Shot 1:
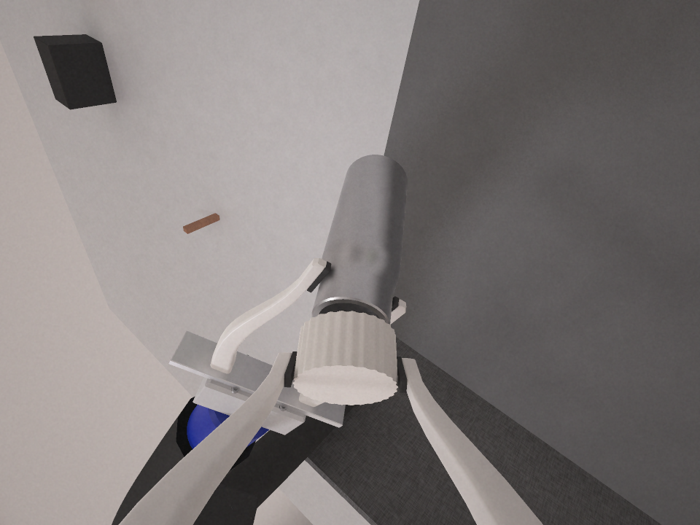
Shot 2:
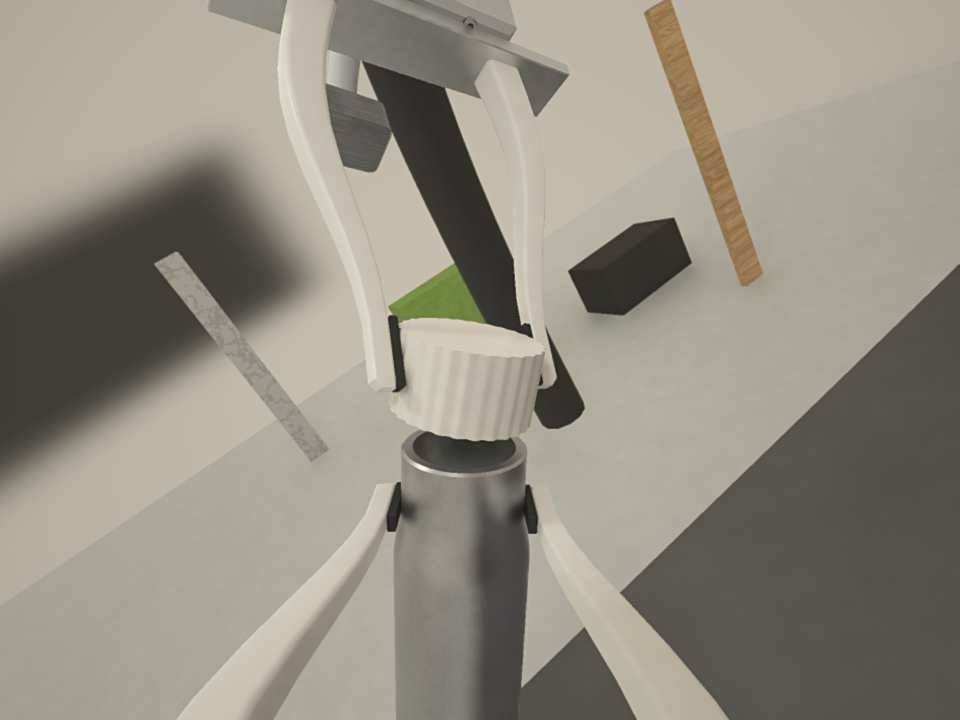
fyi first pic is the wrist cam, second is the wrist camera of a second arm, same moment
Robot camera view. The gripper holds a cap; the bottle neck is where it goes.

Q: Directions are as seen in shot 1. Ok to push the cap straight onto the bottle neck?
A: Not yet. Swing the cap's tail end 7° left and 3° closer to the camera, pivoting on its leading end. Shift the cap 3.5 mm farther from the camera. Then guide it straight on.
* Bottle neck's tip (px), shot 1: (350, 323)
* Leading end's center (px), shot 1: (347, 336)
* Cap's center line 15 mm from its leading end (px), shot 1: (346, 371)
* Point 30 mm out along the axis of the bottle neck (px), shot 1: (337, 388)
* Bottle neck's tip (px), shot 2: (464, 444)
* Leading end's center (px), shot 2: (460, 409)
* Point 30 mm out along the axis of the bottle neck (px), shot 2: (467, 337)
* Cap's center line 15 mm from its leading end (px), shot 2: (468, 357)
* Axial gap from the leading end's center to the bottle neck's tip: 8.9 mm
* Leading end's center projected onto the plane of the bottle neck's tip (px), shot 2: (459, 439)
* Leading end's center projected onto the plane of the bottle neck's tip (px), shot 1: (351, 318)

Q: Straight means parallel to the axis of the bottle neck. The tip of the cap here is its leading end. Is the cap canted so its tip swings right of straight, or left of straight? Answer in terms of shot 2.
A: Left
